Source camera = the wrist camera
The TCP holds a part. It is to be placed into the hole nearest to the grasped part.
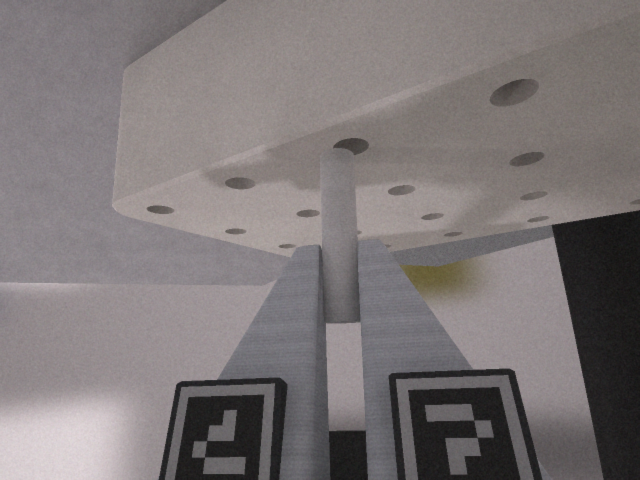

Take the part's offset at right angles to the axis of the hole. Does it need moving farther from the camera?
No.
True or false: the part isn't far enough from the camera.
False
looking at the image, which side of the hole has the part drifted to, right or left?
left
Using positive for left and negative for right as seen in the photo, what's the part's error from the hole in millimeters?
+3.2 mm
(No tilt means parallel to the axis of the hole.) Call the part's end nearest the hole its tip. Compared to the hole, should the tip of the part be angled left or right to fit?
Left.
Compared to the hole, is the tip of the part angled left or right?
Right.
